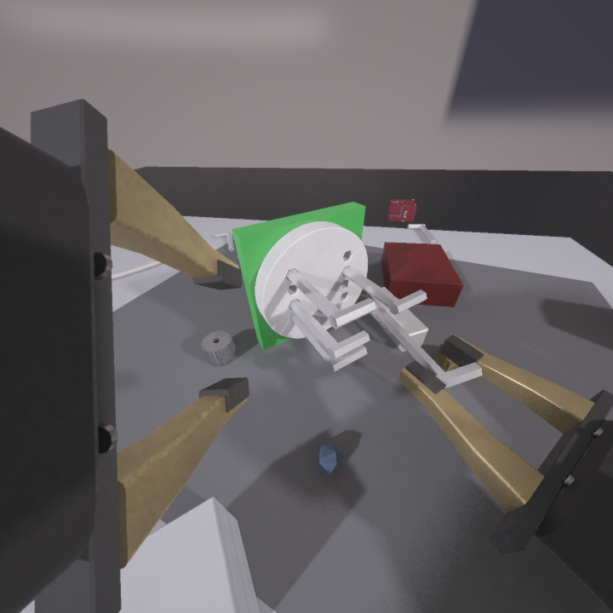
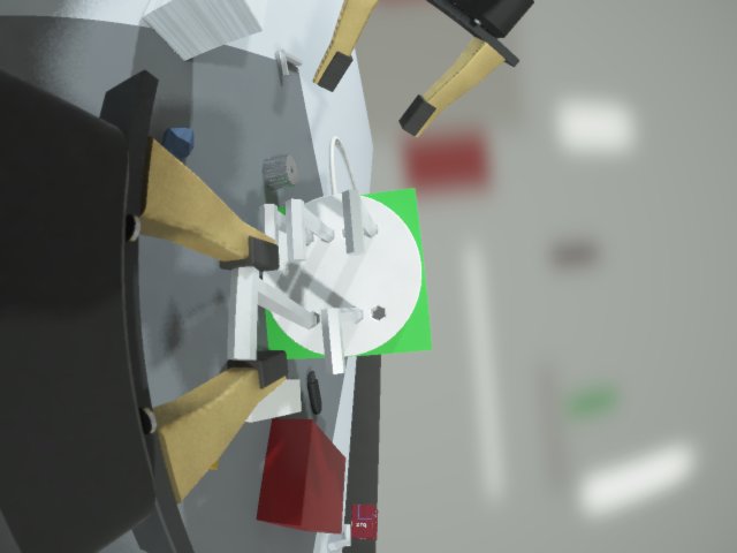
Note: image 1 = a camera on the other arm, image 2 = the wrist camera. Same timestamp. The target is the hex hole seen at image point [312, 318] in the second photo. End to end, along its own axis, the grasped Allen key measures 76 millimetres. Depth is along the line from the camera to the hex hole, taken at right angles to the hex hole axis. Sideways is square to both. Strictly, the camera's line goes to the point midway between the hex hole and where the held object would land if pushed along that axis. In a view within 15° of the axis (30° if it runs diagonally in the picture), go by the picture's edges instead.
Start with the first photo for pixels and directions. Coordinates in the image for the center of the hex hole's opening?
(344, 296)
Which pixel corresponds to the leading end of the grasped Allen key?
(378, 310)
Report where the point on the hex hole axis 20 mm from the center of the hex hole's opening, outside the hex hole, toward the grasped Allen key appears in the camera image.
(358, 307)
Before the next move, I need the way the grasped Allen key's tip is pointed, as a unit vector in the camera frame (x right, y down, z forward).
[-0.32, -0.57, 0.76]
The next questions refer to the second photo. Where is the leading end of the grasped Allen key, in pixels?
(309, 321)
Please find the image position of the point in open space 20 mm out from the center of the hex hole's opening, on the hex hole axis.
(302, 319)
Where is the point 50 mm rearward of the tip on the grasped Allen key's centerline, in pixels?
(270, 298)
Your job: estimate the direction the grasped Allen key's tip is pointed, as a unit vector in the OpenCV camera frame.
[0.14, 0.30, 0.94]
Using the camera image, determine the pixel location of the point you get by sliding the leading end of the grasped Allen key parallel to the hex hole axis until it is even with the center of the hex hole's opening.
(330, 318)
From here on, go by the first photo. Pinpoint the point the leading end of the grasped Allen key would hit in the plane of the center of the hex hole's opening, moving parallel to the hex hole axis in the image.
(346, 286)
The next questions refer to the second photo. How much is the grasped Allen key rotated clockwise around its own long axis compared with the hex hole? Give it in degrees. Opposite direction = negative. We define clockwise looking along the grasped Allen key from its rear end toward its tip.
1
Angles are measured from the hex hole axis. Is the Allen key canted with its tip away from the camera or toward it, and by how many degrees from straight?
Tip away from the camera, 2°
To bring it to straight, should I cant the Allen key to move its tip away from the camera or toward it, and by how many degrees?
Tip toward the camera, 2°
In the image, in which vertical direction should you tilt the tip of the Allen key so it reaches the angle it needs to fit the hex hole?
Up
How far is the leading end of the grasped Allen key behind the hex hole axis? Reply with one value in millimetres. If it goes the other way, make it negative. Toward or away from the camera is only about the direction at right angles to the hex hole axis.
-12.1
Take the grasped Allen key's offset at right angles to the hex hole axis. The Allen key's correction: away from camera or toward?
Away from the camera.
